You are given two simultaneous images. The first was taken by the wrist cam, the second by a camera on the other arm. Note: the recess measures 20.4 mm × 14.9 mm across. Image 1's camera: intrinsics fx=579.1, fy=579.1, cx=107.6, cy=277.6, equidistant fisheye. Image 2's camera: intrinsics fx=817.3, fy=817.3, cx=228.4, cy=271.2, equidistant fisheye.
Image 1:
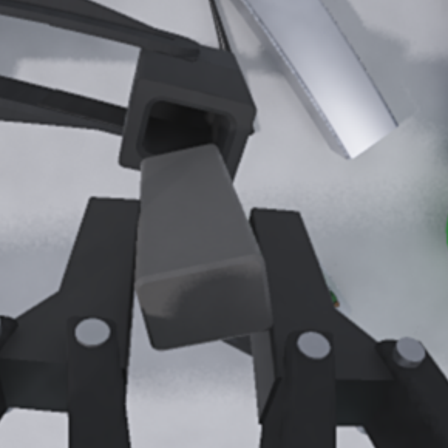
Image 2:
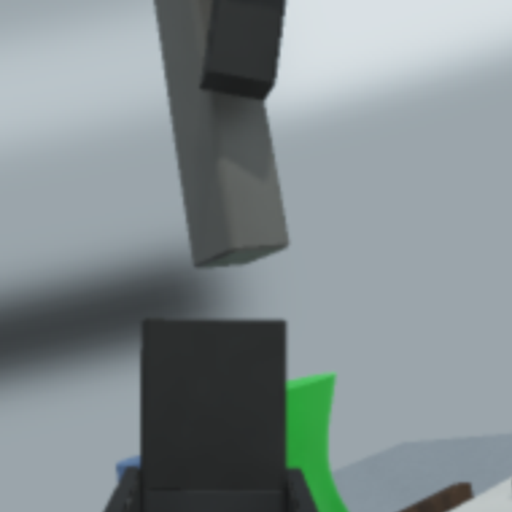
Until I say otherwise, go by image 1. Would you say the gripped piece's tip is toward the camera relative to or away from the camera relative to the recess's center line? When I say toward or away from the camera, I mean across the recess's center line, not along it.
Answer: away
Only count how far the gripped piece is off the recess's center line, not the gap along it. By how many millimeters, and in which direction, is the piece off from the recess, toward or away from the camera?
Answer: 5 mm away from the camera
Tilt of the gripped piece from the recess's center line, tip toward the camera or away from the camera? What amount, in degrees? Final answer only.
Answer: away, 9°
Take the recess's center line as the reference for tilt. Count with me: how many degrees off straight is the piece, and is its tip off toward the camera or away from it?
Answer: 9 degrees, away from the camera.
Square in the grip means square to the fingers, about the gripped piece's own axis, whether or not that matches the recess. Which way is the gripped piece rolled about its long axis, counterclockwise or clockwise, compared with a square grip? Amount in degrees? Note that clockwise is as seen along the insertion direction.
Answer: counterclockwise, 17°
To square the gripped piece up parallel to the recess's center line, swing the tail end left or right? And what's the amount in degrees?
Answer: left, 2°
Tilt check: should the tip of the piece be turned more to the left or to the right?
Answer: right
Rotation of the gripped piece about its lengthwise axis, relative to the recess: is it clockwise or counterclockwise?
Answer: counterclockwise
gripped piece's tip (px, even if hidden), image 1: [183, 175]
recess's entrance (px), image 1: [186, 136]
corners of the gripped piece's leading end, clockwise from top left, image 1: [143, 161], [214, 145], [223, 190], [154, 205]
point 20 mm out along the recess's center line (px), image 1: [188, 172]
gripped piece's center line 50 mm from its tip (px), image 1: [200, 273]
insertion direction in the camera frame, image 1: [0.09, -0.60, 0.80]
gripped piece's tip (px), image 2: [240, 258]
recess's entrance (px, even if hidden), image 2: [215, 324]
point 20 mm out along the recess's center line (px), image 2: [215, 219]
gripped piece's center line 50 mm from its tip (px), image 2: [201, 18]
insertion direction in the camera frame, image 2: [-0.01, 0.99, -0.13]
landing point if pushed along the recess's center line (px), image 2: [240, 324]
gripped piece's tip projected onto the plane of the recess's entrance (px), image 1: [182, 153]
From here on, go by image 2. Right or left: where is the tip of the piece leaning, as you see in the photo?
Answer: right
